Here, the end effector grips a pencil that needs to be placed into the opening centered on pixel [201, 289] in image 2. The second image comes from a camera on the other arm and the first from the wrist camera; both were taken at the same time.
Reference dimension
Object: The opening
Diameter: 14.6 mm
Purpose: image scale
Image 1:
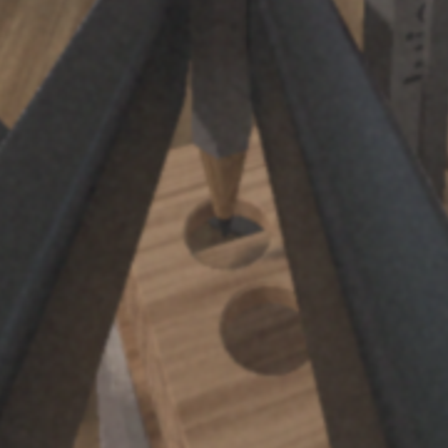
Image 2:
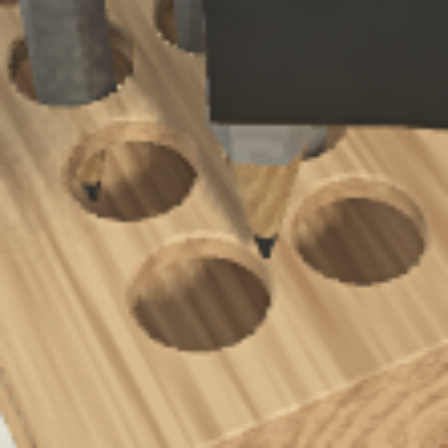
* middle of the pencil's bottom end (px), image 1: [225, 235]
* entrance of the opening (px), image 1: [229, 230]
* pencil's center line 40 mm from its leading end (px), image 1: [220, 17]
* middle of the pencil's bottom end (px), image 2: [265, 254]
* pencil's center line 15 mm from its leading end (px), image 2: [264, 157]
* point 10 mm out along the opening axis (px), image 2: [196, 230]
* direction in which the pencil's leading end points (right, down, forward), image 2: [-0.02, 0.61, 0.79]
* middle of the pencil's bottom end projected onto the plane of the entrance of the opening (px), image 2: [266, 288]
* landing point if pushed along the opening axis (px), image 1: [225, 264]
